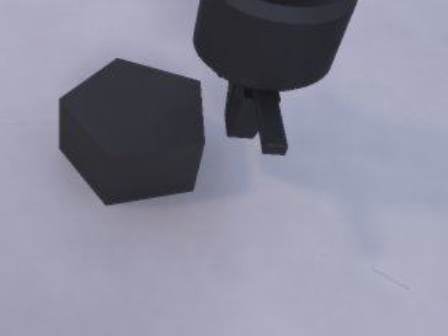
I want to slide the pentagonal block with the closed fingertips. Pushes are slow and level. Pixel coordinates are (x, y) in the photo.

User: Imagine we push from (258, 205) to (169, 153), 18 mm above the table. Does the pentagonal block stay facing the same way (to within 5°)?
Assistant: Yes
